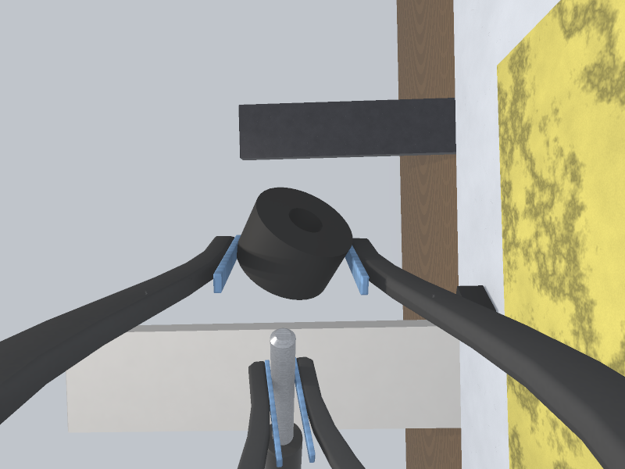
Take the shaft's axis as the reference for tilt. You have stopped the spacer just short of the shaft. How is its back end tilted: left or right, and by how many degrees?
Right, 22°

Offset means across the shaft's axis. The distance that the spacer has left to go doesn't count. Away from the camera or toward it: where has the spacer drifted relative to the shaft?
Toward it
